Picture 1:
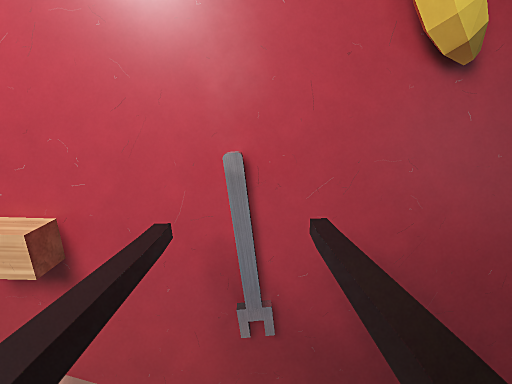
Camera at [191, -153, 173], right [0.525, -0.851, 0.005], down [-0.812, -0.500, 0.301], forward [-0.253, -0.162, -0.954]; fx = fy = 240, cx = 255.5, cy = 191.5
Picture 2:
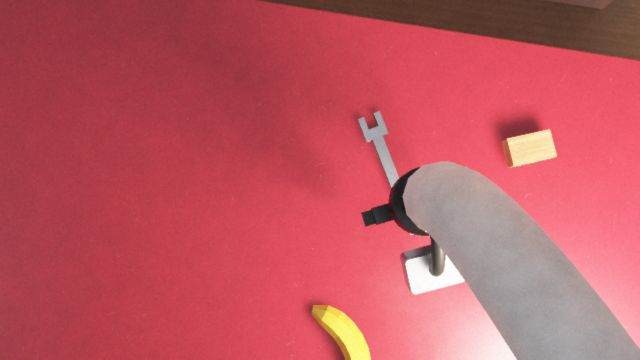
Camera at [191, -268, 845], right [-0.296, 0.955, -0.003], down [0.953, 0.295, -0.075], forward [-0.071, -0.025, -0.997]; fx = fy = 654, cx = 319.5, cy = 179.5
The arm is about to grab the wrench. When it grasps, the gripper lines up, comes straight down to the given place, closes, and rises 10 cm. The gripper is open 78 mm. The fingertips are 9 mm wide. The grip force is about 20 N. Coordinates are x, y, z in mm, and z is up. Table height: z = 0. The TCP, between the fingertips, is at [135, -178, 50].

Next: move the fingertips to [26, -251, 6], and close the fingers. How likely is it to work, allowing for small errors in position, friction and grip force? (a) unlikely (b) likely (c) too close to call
c

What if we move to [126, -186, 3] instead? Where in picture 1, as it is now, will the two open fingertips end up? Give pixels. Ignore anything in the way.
[196, 217] and [298, 213]

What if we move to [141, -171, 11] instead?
[185, 194] and [295, 190]

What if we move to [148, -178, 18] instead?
[195, 194] and [310, 190]

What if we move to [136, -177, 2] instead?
[192, 200] and [295, 196]

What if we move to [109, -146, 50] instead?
[101, 239] and [238, 235]

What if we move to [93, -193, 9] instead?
[183, 257] and [283, 253]

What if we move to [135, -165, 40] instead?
[158, 212] and [288, 208]
